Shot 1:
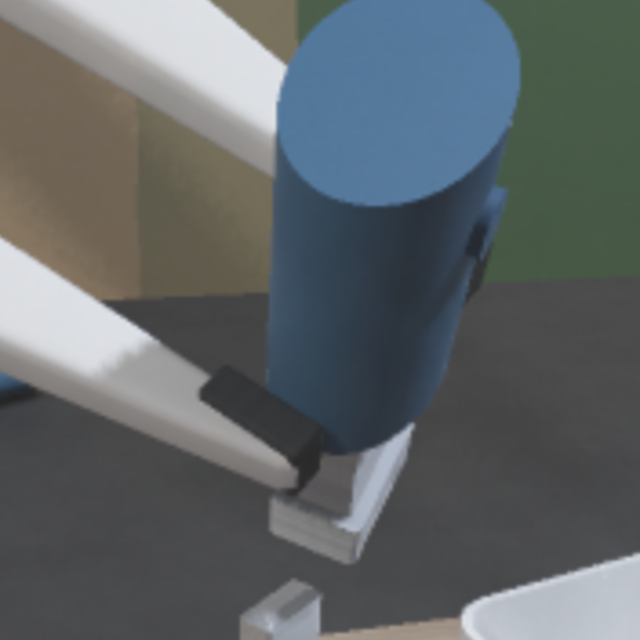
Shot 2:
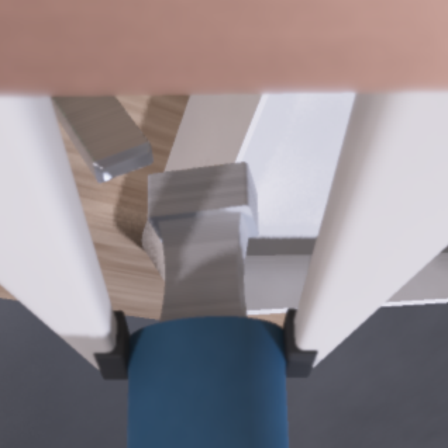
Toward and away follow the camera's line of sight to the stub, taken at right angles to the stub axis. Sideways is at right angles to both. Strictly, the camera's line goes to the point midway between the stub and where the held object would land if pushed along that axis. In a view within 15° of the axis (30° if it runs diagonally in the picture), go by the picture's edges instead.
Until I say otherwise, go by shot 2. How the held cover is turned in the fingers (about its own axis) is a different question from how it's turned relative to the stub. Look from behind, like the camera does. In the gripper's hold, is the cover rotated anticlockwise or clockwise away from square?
It's rotated anticlockwise by 12 degrees.

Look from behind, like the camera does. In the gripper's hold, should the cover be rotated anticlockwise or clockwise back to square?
It should be rotated clockwise by 12 degrees.

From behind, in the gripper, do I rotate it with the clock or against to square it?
with

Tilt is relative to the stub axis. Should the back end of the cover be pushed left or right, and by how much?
Right, 31°

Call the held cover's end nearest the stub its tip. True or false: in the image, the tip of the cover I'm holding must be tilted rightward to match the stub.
False

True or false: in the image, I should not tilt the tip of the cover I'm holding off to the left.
False

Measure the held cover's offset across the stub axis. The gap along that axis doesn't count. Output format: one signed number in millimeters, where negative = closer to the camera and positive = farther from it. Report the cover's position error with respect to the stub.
6

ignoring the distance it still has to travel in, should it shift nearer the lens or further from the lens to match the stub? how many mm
nearer the lens, 6 mm

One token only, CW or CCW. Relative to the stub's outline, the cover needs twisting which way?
CW

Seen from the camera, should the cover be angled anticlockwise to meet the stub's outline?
No

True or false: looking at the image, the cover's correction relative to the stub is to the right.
False

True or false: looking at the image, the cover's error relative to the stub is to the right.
True

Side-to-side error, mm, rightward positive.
12 mm

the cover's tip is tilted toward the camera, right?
yes

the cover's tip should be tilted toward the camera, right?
no
